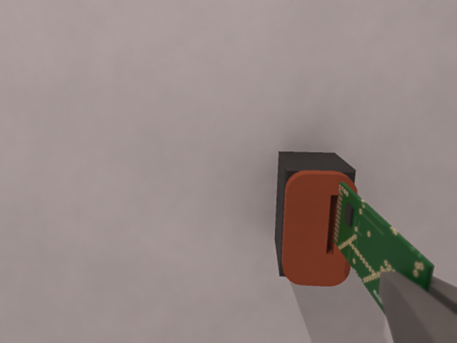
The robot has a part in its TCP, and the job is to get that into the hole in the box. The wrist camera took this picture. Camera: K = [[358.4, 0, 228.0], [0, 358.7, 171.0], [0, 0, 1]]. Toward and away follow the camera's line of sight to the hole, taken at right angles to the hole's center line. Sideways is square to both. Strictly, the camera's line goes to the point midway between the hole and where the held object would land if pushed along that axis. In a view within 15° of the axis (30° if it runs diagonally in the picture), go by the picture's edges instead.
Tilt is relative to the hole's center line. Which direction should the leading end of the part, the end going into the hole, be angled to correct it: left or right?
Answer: right
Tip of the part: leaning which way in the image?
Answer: Left
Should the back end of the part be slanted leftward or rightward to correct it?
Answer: It should be slanted leftward.
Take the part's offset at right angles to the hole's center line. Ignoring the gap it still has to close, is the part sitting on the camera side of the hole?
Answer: Yes
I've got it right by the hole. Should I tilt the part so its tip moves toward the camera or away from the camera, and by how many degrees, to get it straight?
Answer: Tip away from the camera, 10°
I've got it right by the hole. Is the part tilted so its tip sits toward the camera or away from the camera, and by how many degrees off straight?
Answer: Tip toward the camera, 10°
